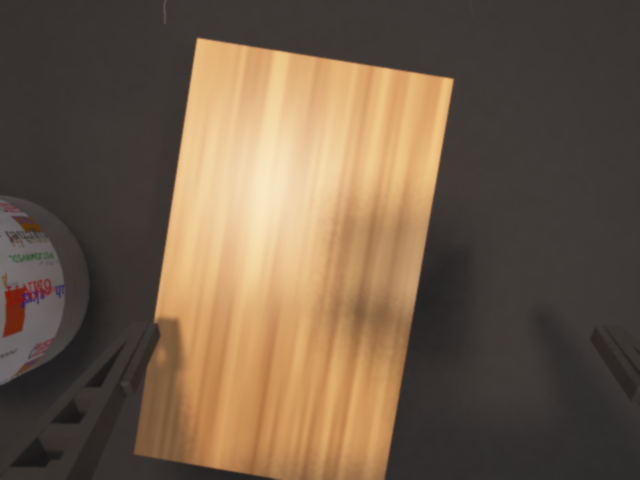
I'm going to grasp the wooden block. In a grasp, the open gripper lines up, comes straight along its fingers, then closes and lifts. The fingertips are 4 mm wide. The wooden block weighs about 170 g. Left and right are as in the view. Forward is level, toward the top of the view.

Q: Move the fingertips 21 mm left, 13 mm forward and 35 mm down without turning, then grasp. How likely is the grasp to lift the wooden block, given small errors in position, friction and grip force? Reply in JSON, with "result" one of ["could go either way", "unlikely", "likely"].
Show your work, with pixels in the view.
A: Open fingertips: [133, 258] and [453, 260]
Their height above the table: 18 mm
Way in: clear.
The fingers overlap it by 31 mm from their tips.
Width at the pads: 63 mm
Once gripped, the pads press on it about 10° from head-on.
Weight: about 170 g
Center of mass: [296, 262]
The pads can hold that.
Answer: {"result": "likely"}

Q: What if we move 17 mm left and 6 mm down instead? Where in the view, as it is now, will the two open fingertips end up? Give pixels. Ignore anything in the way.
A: [96, 322] and [503, 326]

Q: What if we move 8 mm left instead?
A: [125, 328] and [555, 331]
